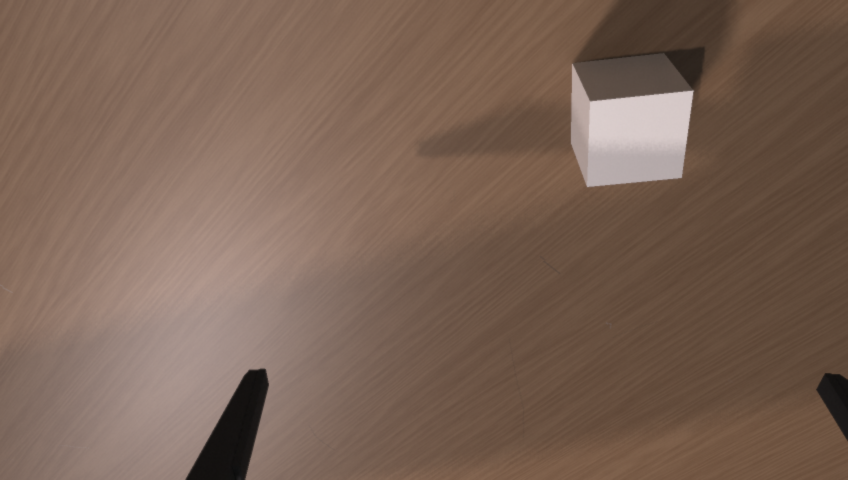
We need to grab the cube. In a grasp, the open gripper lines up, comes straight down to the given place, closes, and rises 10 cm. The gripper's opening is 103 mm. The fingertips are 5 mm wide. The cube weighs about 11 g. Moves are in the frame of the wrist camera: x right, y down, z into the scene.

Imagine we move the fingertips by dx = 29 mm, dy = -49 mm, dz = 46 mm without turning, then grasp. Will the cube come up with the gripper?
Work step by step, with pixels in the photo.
Open fingertips: (425, 148) and (825, 151)
Their height above the table: 14 mm
Way in: clear.
The fingers overlap it by 9 mm from their tips.
Width at the pads: 23 mm
Once gripped, the pads press on it about 5° from head-on.
Weight: about 11 g
Center of mass: (625, 119), 8 mm horizontally from the middle of where it's gripped
The pads can hold that.
Answer: Yes.
